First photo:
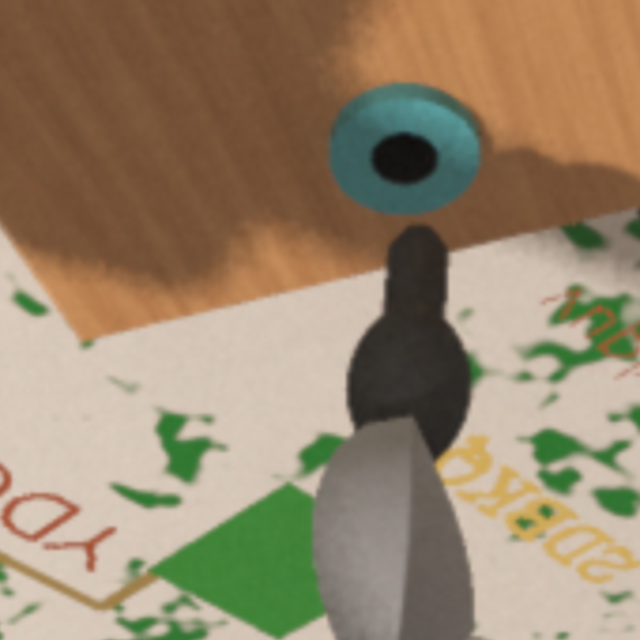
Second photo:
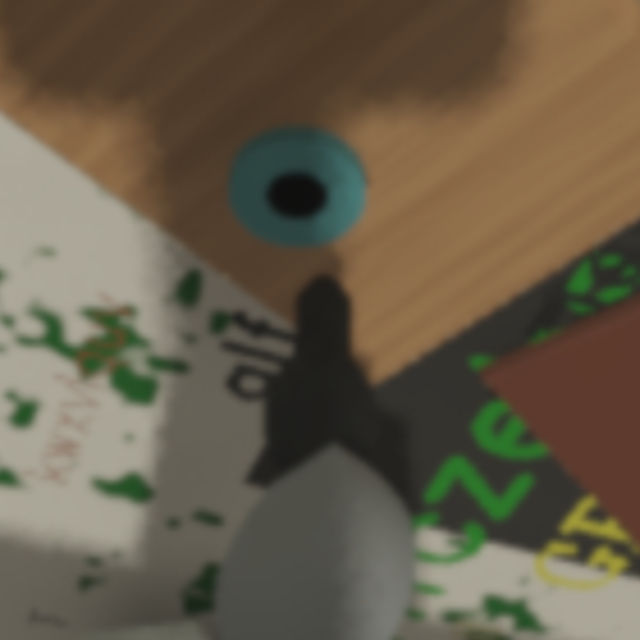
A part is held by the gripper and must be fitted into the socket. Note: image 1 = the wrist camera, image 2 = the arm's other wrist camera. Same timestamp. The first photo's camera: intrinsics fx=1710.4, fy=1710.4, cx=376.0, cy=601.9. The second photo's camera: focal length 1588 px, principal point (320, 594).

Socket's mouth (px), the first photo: (404, 159)
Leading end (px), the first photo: (419, 236)
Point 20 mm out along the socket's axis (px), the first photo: (405, 358)
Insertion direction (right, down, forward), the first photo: [0.01, -0.83, 0.56]
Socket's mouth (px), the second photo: (297, 196)
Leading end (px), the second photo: (324, 287)
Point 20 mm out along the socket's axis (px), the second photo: (289, 378)
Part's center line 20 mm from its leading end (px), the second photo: (317, 476)
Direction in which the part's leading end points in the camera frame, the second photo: [0.02, -0.79, 0.62]
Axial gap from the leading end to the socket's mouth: 10.5 mm
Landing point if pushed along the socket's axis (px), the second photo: (326, 196)
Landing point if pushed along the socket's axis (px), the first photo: (418, 136)
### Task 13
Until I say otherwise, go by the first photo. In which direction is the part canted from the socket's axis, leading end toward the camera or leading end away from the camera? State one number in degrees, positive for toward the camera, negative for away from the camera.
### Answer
-1
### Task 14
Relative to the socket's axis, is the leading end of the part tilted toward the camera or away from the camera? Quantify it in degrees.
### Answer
1° away
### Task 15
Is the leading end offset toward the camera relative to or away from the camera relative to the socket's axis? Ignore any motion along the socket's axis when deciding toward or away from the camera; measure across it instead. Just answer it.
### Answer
Toward
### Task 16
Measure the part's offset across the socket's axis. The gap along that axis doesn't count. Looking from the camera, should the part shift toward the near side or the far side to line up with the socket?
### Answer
Far side
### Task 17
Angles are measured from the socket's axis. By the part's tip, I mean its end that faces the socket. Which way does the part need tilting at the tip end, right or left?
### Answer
Left
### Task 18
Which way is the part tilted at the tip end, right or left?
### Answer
Right
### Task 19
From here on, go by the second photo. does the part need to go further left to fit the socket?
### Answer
yes
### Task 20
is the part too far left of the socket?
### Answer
no
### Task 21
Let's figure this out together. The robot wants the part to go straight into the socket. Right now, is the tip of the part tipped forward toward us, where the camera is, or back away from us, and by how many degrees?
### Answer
Back away from us, 3 degrees.
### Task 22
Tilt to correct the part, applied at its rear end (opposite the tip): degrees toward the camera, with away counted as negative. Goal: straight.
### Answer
-3°
